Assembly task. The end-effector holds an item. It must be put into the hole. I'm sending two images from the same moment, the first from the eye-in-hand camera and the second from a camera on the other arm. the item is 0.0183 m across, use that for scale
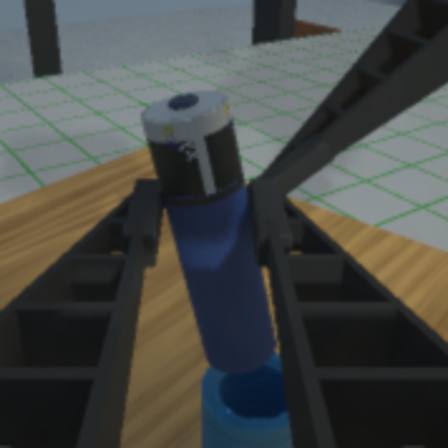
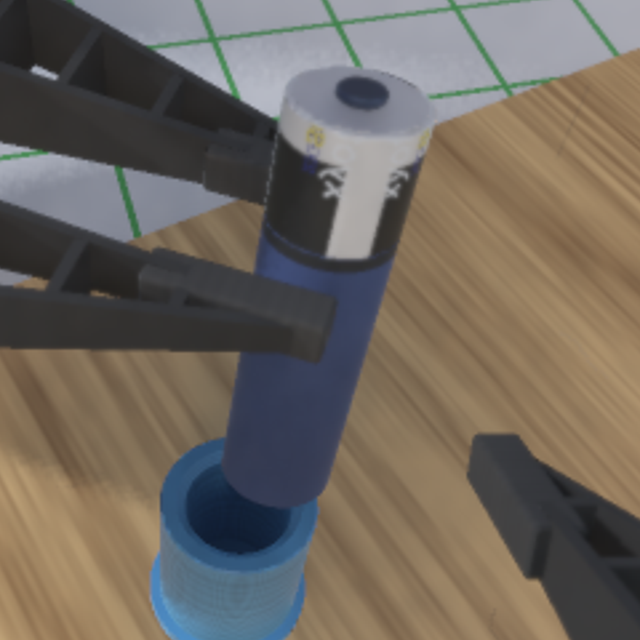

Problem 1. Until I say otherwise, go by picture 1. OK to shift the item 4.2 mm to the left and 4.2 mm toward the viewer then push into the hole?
Not yet. That move goes the wrong way. Tilt the item's top 11.7° to the right, pivoting on its tip. Shift the item 4.2 mm to the right and 4.2 mm toward the viewer. Then guide it straight in.
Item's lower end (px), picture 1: x=240, y=348
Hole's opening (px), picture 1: x=256, y=385
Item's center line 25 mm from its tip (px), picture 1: x=221, y=267
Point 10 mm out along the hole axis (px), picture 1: x=257, y=354
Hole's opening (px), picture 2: x=239, y=501
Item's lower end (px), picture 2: x=275, y=467
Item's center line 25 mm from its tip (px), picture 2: x=301, y=354
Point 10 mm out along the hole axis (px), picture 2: x=243, y=471
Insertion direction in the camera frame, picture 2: [-0.02, 0.53, 0.85]
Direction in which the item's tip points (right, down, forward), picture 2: [-0.08, 0.68, 0.73]
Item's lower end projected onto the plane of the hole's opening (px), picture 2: x=270, y=491
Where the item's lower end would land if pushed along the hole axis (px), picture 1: x=239, y=372
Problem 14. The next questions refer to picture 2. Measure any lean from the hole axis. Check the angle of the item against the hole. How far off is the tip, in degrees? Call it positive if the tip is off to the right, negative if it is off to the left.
-1.8°
